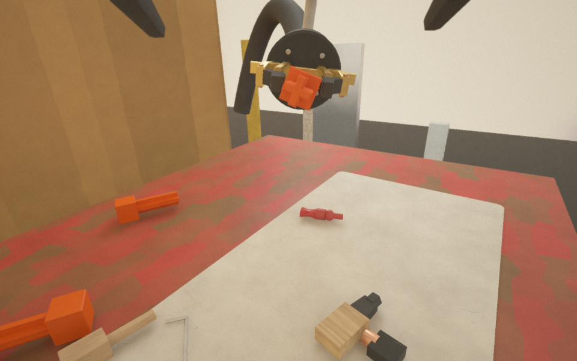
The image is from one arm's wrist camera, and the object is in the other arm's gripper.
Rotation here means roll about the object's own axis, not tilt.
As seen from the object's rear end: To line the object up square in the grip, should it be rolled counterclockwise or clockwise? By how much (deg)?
15° clockwise

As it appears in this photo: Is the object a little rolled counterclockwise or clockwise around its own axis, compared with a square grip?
clockwise
